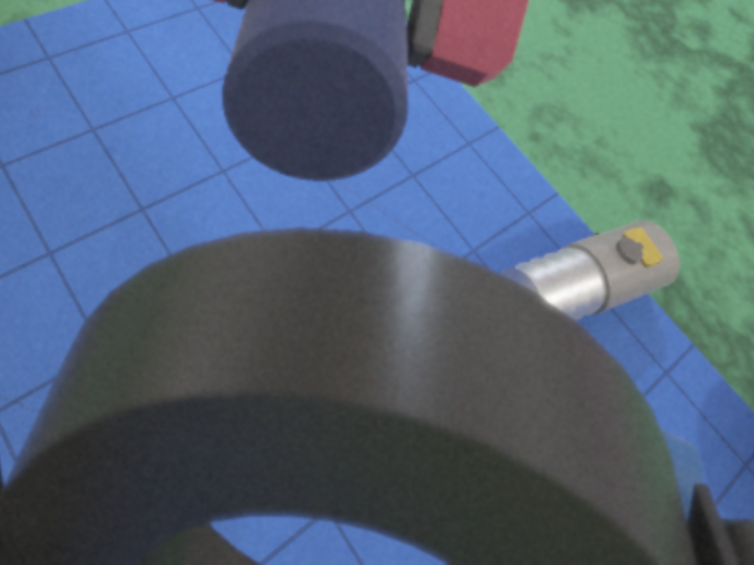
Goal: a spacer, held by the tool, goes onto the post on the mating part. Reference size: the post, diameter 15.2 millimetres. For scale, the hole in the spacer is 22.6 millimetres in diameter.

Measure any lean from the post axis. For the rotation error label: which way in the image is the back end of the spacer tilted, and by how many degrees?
Left, 4°
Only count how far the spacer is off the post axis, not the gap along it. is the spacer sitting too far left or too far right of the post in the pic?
too far right
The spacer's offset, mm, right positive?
4.7 mm
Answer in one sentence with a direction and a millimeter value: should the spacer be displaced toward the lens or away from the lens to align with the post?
It should be displaced 11.3 mm toward the lens.
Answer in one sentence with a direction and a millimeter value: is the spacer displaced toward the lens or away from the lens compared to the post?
It is displaced 11.3 mm away from the lens.
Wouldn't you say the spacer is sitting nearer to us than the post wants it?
No
